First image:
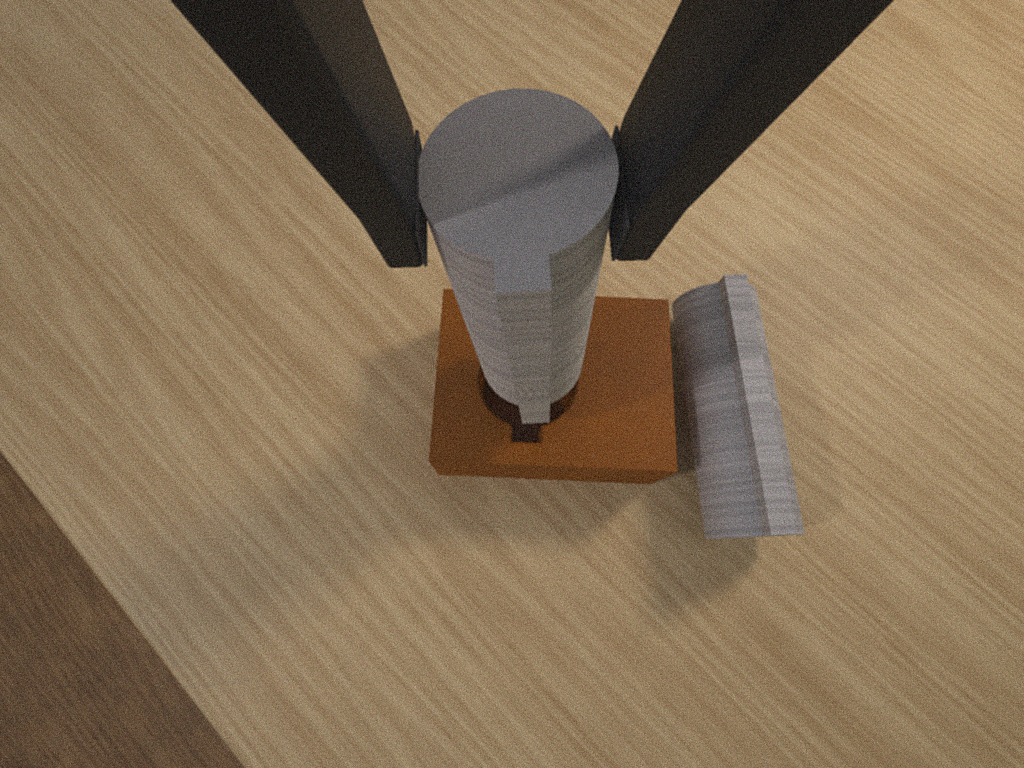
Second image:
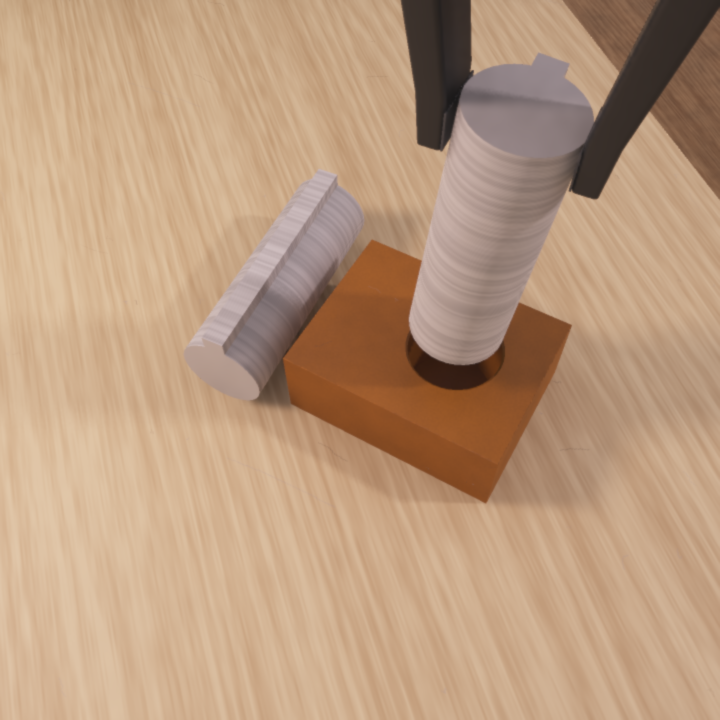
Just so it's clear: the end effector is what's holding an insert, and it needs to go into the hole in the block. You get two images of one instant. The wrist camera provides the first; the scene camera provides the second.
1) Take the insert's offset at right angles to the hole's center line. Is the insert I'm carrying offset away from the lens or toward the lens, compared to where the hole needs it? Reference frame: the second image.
It's offset toward the lens.
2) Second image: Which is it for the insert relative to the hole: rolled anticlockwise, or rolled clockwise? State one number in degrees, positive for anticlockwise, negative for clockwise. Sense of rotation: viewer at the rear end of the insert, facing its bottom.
4.9
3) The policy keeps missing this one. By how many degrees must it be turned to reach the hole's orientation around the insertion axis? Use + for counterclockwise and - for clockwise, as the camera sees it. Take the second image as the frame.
-4.9°
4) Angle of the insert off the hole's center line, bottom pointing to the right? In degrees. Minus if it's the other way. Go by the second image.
-5.4
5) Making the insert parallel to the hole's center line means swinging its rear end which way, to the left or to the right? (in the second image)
Left
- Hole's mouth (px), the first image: (528, 379)
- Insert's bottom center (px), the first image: (532, 358)
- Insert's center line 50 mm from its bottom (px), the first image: (527, 305)
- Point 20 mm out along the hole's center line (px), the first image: (531, 364)
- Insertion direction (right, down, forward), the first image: [-0.02, 0.30, 0.95]
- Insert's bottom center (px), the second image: (456, 323)
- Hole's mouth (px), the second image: (455, 347)
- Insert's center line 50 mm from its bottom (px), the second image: (481, 247)
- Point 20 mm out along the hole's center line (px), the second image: (459, 321)
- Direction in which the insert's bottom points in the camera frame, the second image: [-0.08, 0.52, 0.85]
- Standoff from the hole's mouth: 21 mm
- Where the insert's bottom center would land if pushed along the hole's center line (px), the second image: (452, 351)
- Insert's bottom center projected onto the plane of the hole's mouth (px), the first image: (528, 374)
